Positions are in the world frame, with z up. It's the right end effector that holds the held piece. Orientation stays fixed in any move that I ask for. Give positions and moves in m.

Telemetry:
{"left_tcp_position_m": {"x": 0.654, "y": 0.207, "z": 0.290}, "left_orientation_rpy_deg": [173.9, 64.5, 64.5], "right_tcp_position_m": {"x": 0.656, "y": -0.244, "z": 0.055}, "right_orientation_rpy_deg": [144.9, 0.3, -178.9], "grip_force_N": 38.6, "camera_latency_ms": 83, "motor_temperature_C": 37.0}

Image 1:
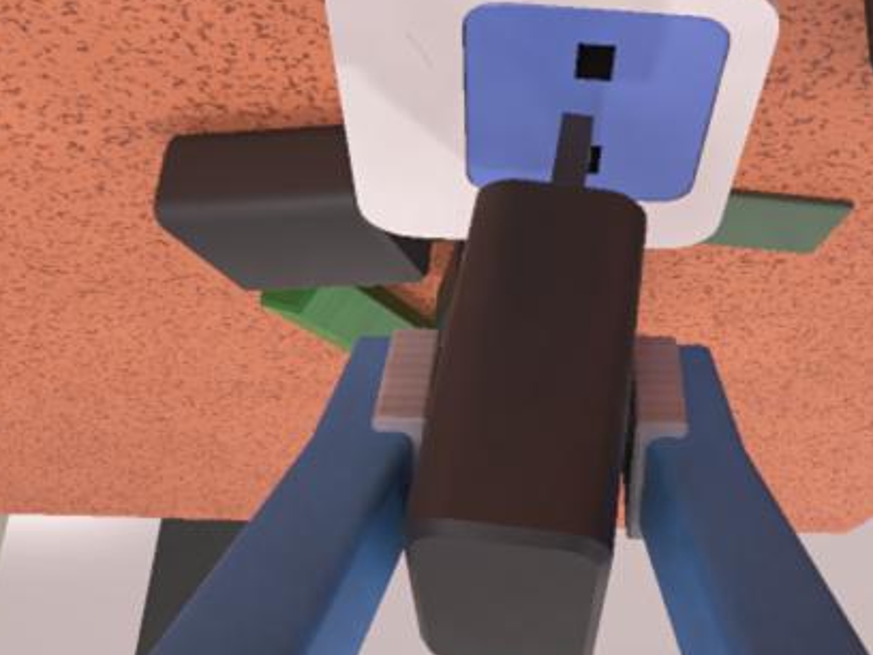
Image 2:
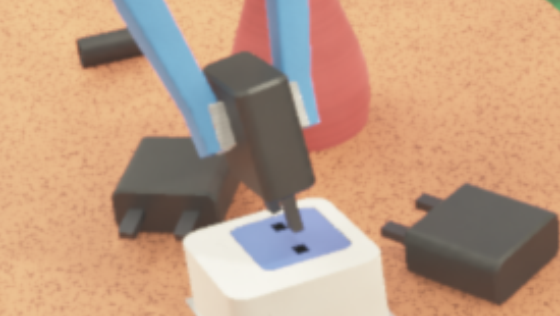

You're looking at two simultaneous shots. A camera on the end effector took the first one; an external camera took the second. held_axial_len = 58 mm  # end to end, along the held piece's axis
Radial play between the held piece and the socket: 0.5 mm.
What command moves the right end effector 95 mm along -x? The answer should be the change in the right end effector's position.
{"x": -0.095, "y": 0.000, "z": 0.000}
